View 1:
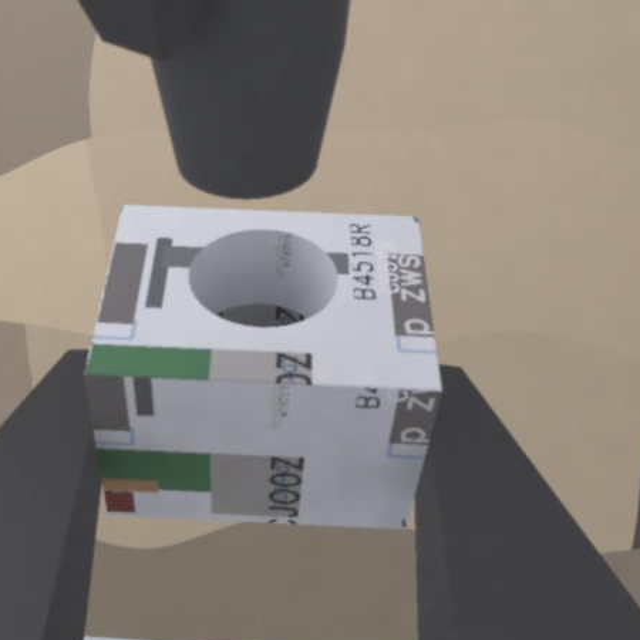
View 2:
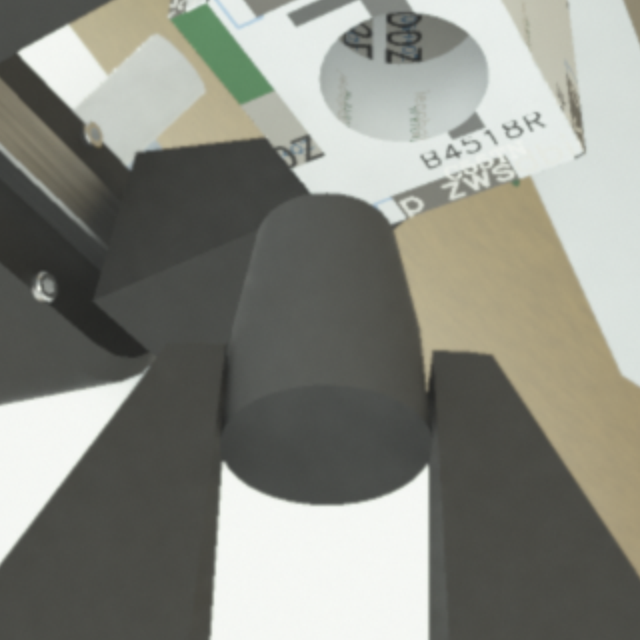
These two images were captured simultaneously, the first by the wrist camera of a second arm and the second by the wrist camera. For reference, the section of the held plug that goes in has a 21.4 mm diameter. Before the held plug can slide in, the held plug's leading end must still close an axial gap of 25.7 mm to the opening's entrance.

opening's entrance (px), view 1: [263, 275]
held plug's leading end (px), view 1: [247, 160]
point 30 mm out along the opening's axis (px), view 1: [270, 87]
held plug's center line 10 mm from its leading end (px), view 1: [246, 80]
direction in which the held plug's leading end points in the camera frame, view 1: [0.01, 0.71, 0.70]
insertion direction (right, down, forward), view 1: [-0.01, 0.68, 0.74]
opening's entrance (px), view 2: [403, 80]
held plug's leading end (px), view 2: [326, 242]
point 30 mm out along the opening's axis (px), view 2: [405, 258]
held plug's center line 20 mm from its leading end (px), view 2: [326, 374]
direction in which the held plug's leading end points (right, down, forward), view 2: [0.01, -0.80, 0.60]
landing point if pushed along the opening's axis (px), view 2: [331, 94]
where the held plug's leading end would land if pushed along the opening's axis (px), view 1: [243, 318]
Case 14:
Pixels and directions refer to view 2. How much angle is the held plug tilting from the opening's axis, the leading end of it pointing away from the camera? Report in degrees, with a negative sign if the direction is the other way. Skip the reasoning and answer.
3
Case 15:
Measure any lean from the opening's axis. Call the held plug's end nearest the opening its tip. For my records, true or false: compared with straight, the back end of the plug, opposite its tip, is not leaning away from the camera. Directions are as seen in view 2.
True
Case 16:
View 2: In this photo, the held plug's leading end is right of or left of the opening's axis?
left
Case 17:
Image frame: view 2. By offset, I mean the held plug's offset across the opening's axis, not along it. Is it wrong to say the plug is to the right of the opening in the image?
Yes
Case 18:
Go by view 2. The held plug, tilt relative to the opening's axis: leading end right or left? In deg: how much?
2 degrees left
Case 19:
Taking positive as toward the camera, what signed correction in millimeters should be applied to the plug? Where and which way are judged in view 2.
+2.4 mm
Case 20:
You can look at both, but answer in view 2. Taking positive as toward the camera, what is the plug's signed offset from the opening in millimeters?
-2.4 mm
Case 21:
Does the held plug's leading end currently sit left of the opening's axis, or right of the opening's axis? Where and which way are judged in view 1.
left
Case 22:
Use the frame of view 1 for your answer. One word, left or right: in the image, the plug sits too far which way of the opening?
left
